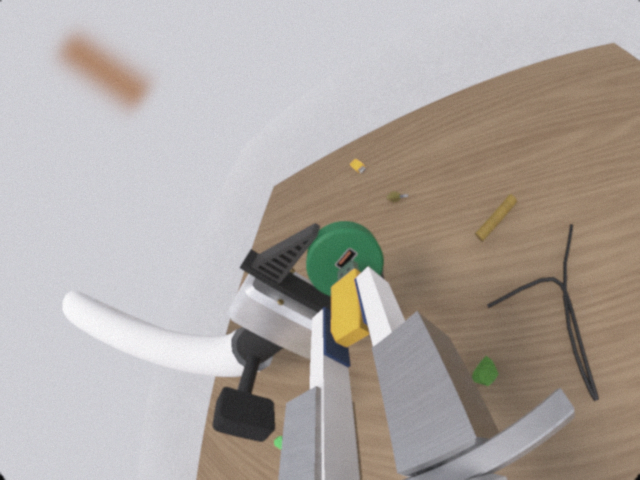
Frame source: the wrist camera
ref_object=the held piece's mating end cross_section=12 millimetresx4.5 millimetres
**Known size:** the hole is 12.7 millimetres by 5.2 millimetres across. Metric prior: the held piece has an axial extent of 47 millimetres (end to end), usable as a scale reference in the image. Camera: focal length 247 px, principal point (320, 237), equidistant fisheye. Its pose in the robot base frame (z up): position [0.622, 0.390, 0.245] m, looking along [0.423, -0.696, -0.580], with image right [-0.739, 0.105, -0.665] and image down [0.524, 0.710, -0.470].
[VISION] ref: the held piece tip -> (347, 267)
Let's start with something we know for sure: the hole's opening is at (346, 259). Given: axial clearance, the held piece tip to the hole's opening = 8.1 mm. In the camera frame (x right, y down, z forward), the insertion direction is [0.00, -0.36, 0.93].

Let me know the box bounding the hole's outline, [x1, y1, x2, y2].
[335, 248, 356, 269]
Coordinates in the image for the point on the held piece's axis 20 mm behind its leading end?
(349, 292)
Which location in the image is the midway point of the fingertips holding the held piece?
(349, 300)
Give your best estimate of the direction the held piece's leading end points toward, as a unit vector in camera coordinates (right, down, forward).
[0.04, -0.53, 0.85]
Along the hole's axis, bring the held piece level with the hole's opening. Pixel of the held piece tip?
(346, 260)
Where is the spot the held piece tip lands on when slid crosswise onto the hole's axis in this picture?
(347, 265)
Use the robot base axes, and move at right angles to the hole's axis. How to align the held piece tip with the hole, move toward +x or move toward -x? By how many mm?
0.7 mm -x
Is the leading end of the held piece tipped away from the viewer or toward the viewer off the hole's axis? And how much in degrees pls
10 deg toward
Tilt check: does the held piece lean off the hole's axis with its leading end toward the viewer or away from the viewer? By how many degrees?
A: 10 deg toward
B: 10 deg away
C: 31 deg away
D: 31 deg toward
A
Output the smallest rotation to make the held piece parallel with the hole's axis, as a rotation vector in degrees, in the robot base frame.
[7, -2, 9]
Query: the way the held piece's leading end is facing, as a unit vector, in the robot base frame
[0.05, -0.96, -0.27]
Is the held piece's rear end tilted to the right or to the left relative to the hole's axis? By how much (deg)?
5 deg left
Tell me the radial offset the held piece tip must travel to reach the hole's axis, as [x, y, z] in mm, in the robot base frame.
[-0.7, -0.4, 0.7]
